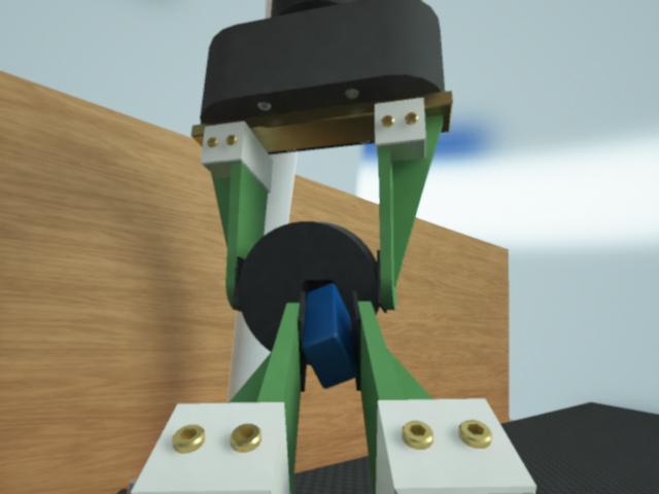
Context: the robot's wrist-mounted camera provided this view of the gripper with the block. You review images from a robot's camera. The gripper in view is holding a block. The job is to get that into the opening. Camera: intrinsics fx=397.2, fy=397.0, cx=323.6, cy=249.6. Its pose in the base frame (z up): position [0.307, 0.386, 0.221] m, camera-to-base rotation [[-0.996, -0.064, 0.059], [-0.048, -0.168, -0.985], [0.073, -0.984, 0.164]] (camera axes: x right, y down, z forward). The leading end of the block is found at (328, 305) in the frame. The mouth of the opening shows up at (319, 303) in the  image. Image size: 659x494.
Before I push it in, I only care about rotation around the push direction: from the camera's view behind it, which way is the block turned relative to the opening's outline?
Counterclockwise
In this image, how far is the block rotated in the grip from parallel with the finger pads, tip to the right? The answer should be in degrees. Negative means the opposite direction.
0
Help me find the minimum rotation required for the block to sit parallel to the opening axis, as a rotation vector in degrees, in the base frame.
[13, -5, -13]
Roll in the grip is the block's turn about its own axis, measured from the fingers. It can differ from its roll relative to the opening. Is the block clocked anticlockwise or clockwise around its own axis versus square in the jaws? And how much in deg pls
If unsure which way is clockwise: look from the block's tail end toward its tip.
anticlockwise, 23 deg
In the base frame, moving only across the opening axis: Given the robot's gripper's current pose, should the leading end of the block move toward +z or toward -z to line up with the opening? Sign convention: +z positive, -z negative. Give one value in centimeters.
0.0
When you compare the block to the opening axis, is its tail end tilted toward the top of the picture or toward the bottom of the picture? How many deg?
down, 14 deg
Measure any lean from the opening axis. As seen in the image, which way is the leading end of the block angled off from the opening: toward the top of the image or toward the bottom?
top
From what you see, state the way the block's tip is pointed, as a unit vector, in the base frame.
[0.07, -0.89, 0.45]
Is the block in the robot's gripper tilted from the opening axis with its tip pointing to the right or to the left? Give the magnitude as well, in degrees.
left, 13 deg
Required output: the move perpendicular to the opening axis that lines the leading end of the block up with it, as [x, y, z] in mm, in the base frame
[3.7, -0.7, -0.1]
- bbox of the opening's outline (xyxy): [301, 279, 337, 327]
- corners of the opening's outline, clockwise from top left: (301, 280), (335, 279), (337, 327), (304, 327)
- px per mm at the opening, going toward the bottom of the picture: 2.9
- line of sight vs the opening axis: 18 deg
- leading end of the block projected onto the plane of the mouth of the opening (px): (330, 304)
